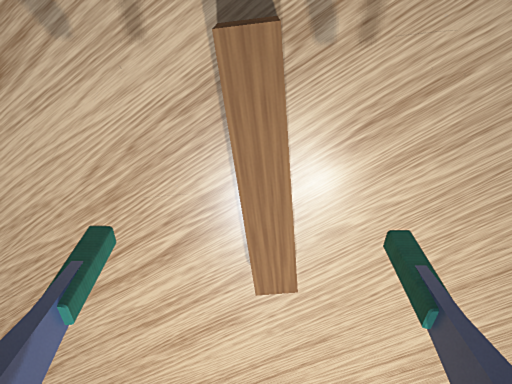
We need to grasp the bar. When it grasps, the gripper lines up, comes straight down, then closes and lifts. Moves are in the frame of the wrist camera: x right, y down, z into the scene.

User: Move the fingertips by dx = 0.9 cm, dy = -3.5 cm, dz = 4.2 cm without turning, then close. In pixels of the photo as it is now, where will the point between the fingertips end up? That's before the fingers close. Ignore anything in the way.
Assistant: (270, 152)

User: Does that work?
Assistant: No
